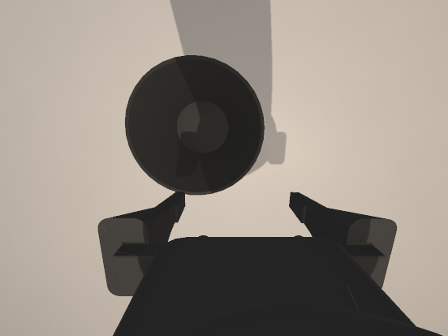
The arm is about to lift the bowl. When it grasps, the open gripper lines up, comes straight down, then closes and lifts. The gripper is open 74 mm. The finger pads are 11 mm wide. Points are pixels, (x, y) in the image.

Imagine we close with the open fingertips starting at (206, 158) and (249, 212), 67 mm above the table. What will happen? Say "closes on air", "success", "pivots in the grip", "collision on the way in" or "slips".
closes on air
